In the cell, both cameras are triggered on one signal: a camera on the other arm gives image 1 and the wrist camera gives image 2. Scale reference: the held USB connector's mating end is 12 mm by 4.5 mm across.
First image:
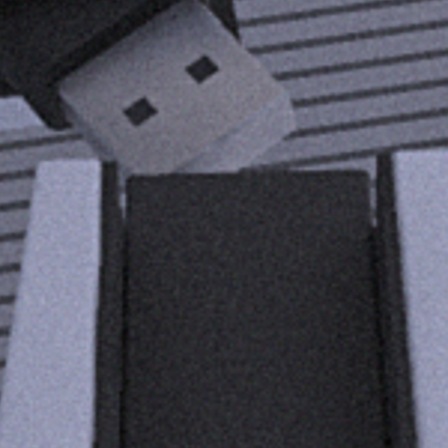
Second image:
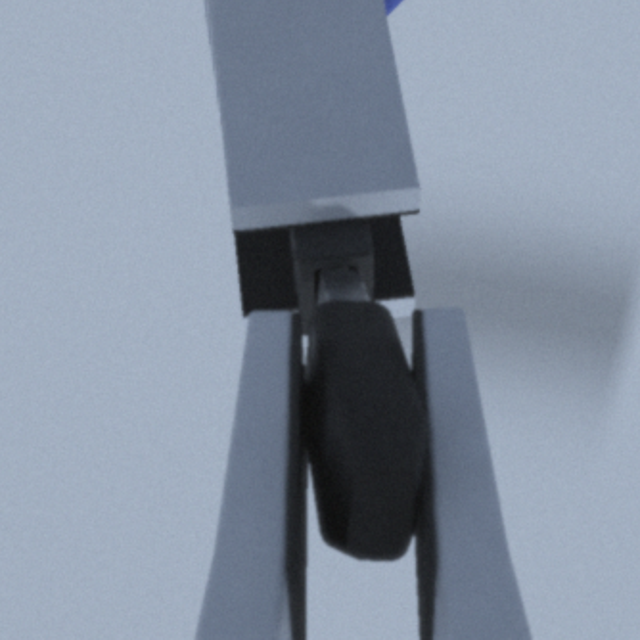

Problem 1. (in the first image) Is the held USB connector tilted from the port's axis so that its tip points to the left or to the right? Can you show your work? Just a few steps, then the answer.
Tip at (224, 160)
10 mm back along its center line: (143, 71)
If it were straight, that would be at (222, 52)
The difference has a component of 78.9 px to the left
At about 14.07 px/mm, that's 78.9 / 14.07 = 5.6 mm
Its back end leans asin(5.6 / 10) = 34° that way, so its tip points to the right
=> right

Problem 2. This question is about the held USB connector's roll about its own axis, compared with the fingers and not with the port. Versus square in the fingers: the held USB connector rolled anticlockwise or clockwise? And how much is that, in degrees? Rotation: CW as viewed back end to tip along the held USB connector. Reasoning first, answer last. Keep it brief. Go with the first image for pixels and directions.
Across its tip, its midline runs from (152, 210) to (294, 111)
Square in the fingers, that would run from (151, 204) to (295, 117)
So it's rolled about 7° clockwise
=> clockwise, 7°

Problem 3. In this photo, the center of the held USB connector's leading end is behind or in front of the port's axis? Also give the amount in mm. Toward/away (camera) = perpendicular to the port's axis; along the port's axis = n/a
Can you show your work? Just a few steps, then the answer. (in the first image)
The first image: tip at (224, 160), port at (248, 209)
The second image: tip at (335, 318), port at (336, 297)
Let g be the gap along the axis, d the offset away from the first image's camera, and s the offset to the right in the first image
s ≈ -1.6 mm
In the first image it looks 3.3 mm out along the axis: 0.78 g - 0.62 d = 3.3
In the second image it looks -0.5 mm across the axis (right is positive): 1.0 d - 0.06 s = -0.5
Solving: g = 3.8 mm, d = -0.6 mm
=> in front, 0.6 mm

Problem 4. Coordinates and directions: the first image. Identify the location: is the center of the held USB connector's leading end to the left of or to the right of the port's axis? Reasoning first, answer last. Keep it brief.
Tip at (224, 160), port at (248, 209)
Gap along the axis ≈ 3.8 mm
Pushed straight in, it lands at (224, 204)
Its miss has a component of 23.4 px to the left
Scale that way ≈ 14.93 px/mm
Offset = 23.4 / 14.93 = 1.6 mm
=> left

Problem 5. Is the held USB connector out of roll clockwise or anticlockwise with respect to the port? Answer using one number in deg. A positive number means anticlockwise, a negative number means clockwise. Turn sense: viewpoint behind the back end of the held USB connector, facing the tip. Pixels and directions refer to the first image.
-10
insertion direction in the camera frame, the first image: [0.02, 0.68, -0.73]
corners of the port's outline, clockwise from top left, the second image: (313, 269), (357, 264), (358, 324), (316, 329)
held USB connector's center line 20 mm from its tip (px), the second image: (354, 398)
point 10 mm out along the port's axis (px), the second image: (348, 373)
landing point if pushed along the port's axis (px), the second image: (331, 290)
